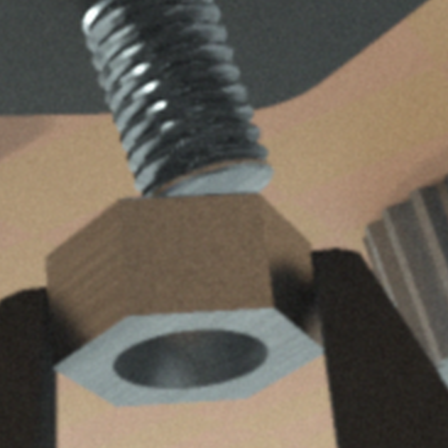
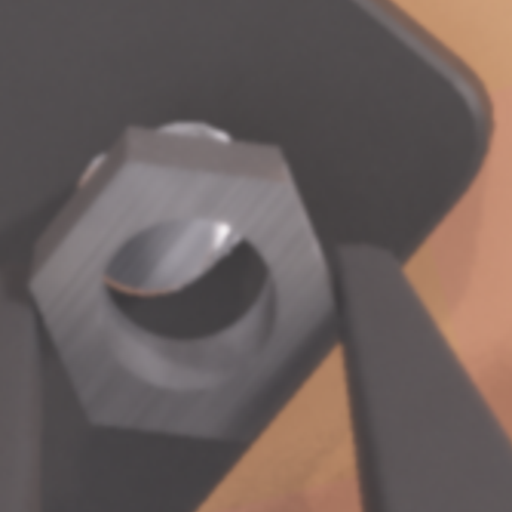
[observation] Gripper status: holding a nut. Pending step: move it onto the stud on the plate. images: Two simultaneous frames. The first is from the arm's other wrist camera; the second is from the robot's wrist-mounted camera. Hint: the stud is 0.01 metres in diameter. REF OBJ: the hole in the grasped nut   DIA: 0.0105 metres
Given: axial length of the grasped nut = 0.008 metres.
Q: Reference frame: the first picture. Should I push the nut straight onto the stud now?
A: No. Swing the nut's back end 11° right and 10° away from the camera, pivoting on its leading end. Shift the nut 3 mm right and 2 mm away from the camera. Then guide it straight on.
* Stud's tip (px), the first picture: (210, 196)
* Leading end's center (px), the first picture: (179, 246)
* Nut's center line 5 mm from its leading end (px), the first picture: (186, 312)
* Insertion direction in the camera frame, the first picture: [-0.31, -0.91, 0.26]
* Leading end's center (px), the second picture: (185, 260)
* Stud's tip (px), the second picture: (144, 220)
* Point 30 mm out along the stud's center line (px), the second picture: (16, 300)
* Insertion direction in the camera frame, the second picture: [0.16, -0.15, 0.98]
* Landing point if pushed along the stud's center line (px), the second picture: (195, 252)
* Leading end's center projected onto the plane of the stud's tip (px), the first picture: (164, 201)
